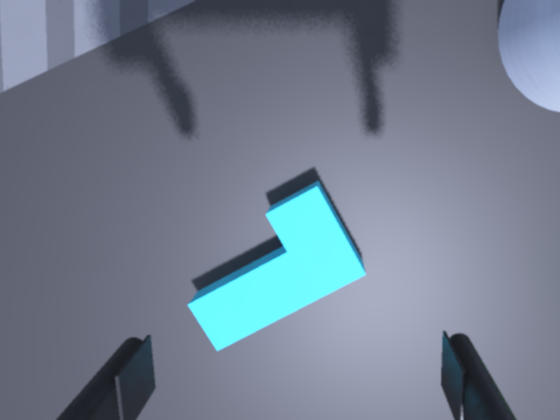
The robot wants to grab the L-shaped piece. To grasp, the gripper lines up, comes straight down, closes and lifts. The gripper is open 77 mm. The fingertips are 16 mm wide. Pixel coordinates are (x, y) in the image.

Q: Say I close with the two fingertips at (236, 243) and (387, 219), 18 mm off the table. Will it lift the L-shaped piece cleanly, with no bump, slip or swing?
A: Yes
